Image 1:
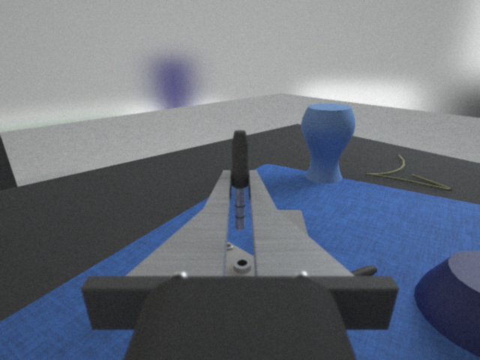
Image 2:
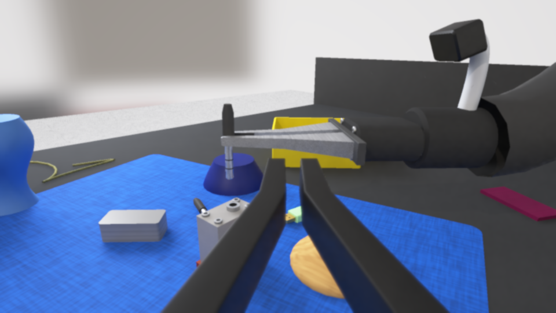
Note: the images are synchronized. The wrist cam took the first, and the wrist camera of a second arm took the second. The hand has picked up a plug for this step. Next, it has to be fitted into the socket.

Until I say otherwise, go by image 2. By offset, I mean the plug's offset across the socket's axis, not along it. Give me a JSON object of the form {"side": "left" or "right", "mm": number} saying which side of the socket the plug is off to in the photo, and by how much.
{"side": "left", "mm": 1.8}
